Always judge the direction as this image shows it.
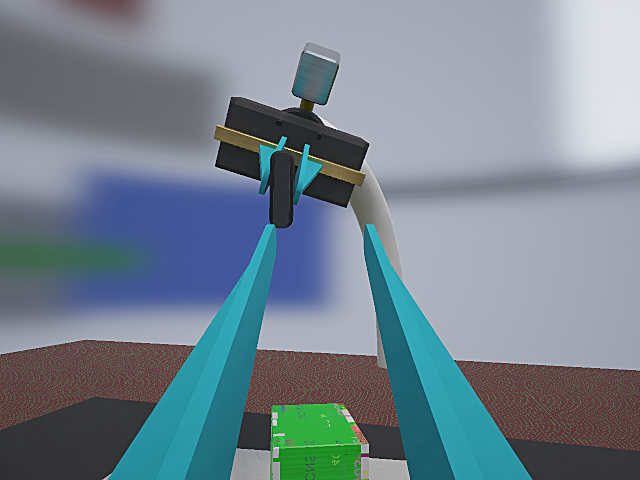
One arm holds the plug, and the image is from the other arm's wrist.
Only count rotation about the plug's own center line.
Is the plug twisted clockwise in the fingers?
no
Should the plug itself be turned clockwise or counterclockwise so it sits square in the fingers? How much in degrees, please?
clockwise, 15.6°
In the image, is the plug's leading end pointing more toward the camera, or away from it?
toward
